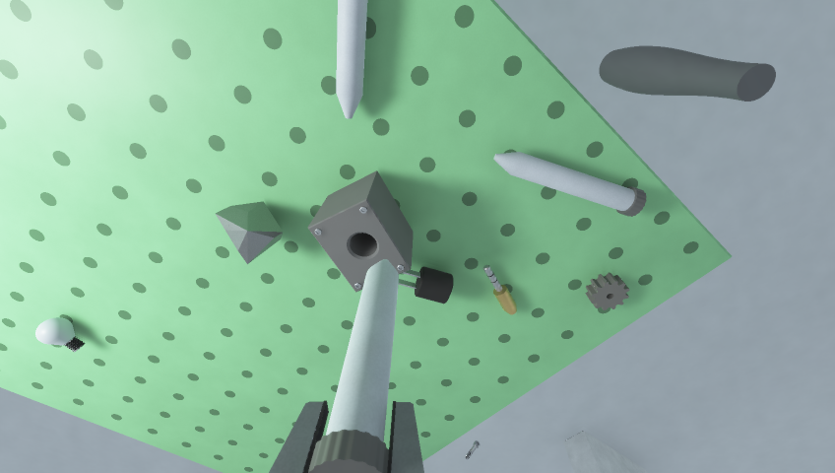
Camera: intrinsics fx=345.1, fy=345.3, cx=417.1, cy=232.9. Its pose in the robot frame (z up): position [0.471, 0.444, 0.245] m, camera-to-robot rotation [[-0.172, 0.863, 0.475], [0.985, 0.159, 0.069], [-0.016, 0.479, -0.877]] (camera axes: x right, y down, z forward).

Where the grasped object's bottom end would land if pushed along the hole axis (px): (390, 232)

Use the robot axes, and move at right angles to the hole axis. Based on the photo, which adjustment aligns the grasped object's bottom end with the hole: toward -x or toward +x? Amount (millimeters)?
14.2 mm +x

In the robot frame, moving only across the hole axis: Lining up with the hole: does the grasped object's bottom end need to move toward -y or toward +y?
-y
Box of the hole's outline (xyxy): [349, 233, 376, 257]

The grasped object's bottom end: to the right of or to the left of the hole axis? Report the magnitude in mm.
16.0 mm right

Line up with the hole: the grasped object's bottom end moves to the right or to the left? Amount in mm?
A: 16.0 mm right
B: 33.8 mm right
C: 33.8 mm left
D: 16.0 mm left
D

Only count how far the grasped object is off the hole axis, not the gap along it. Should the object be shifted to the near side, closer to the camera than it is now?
No

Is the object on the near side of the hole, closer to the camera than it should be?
Yes

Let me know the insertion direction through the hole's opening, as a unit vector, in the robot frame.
[0.00, 0.00, -1.00]
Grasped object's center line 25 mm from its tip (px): (380, 286)
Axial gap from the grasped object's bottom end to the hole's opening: 36.4 mm

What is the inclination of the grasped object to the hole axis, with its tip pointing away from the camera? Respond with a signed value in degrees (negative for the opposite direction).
+3

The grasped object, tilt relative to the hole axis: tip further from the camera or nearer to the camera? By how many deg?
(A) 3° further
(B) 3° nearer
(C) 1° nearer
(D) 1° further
A

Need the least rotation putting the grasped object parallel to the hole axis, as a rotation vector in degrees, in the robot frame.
[0, 3, 0]
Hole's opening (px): (362, 246)
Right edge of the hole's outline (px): (376, 249)
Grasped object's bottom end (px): (385, 262)
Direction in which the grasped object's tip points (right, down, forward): [0.00, -0.44, 0.90]
